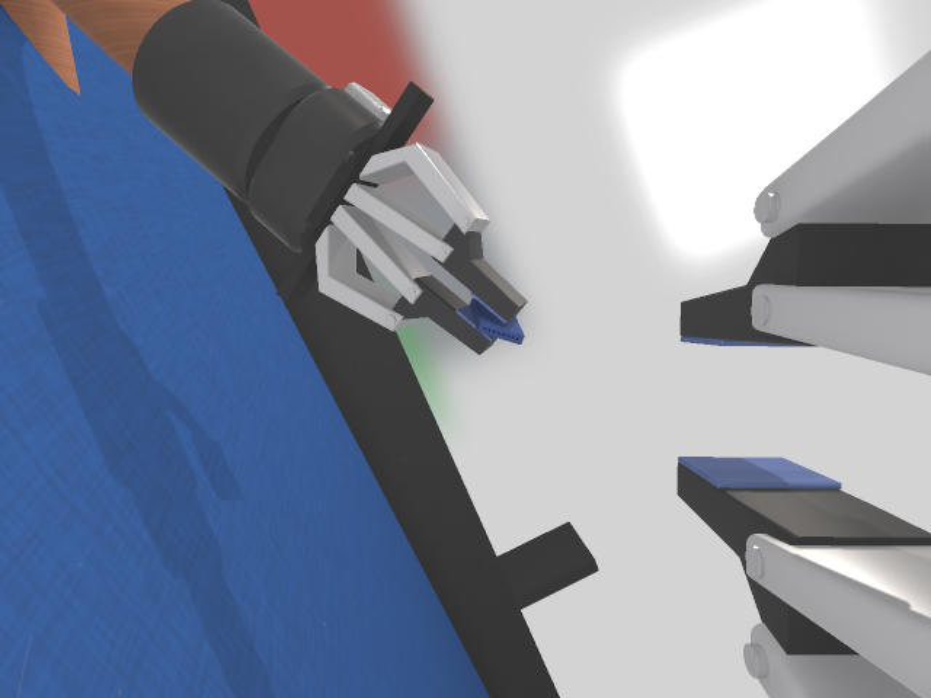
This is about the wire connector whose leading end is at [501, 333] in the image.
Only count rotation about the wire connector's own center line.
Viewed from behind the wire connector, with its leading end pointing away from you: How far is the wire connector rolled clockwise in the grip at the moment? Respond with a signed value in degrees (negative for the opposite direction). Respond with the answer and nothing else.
16

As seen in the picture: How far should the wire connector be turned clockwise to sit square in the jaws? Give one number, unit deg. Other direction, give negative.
16

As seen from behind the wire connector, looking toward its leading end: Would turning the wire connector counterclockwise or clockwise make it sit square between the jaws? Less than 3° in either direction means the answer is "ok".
counterclockwise

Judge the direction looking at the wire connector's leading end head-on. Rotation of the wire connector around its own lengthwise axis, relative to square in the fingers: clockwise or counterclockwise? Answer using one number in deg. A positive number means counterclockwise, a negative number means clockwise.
16
